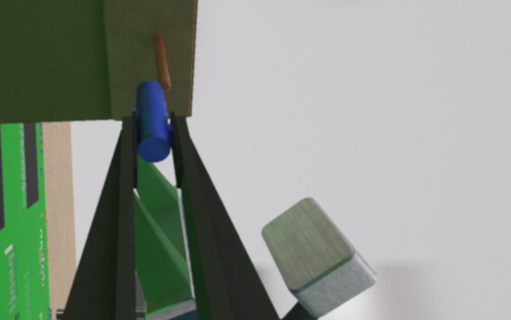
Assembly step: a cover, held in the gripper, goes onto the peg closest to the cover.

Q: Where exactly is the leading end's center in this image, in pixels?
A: (149, 92)
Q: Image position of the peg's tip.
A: (164, 87)
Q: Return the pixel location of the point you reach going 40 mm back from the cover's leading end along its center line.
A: (153, 140)
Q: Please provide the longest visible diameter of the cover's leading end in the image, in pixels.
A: 27 px
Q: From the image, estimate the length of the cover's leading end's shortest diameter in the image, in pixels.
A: 24 px
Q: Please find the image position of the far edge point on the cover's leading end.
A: (150, 103)
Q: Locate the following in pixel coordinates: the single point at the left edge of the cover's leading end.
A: (135, 93)
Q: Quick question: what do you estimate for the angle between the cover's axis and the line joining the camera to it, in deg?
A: 30°
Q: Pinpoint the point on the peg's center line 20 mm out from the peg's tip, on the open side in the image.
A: (167, 109)
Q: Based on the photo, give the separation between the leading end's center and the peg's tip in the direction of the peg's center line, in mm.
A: 1 mm
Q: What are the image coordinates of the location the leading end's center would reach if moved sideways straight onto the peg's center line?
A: (164, 88)
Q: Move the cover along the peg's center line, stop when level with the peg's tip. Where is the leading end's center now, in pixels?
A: (149, 91)
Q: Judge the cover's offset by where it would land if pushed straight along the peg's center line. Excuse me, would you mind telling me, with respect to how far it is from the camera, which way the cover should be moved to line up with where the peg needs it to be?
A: Nearer the camera
